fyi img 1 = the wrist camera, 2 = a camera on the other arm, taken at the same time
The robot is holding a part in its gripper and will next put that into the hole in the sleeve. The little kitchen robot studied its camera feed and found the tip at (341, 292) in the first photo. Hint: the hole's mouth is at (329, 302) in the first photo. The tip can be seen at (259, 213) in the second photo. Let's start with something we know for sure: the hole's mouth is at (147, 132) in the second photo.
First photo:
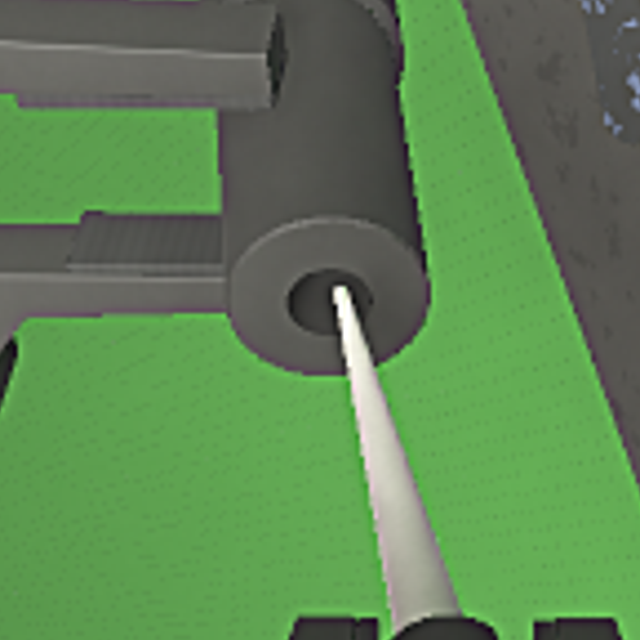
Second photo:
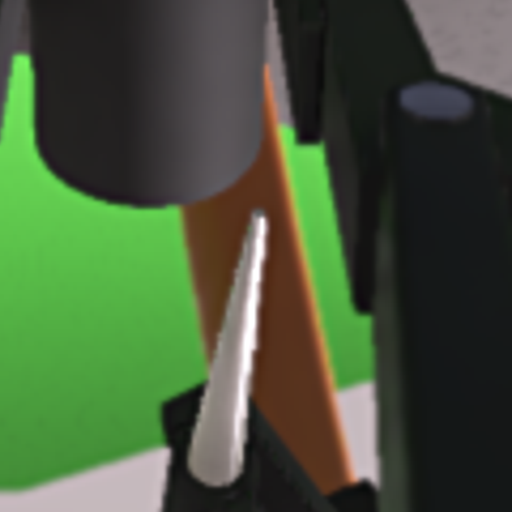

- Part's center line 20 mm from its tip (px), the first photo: (379, 438)
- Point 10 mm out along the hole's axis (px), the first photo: (336, 364)
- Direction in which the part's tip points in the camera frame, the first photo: [-0.25, -0.78, 0.57]
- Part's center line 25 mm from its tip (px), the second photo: (232, 361)
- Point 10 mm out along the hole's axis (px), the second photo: (146, 207)
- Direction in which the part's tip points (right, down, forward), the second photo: [0.09, -0.79, -0.60]
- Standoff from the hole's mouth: 12 mm
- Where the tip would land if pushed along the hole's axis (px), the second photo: (264, 122)
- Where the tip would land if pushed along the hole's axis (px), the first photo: (332, 215)

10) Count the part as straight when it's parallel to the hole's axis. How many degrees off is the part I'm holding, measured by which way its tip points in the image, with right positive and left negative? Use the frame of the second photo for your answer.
4°

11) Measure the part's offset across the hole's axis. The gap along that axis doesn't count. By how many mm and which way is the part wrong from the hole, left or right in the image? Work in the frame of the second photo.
12 mm right

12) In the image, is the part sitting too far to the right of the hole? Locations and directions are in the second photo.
Yes

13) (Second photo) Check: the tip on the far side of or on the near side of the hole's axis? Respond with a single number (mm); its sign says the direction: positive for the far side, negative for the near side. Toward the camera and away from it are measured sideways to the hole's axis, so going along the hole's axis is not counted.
2

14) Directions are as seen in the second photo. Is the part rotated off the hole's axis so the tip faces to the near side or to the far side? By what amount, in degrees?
6° to the near side

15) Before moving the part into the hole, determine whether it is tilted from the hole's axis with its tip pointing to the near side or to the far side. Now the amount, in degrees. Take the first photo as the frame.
4° to the near side

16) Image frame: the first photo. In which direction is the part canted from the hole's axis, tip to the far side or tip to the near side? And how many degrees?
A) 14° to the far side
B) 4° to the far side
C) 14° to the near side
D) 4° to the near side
D
